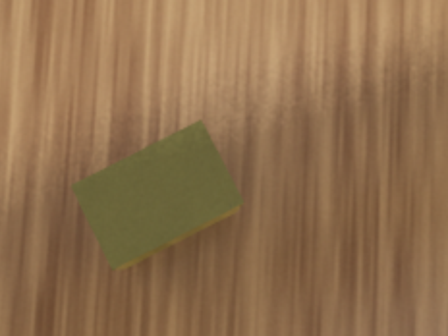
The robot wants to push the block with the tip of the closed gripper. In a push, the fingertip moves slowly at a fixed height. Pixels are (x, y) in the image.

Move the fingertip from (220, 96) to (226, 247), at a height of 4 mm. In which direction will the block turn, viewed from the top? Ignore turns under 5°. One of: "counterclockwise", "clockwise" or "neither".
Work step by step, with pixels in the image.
In the image, it goes mostly down.
The center of mass is at (160, 200).
The push's line passes right of the center of mass.
Pushing down, right of the center of mass, turns it clockwise.
Answer: clockwise
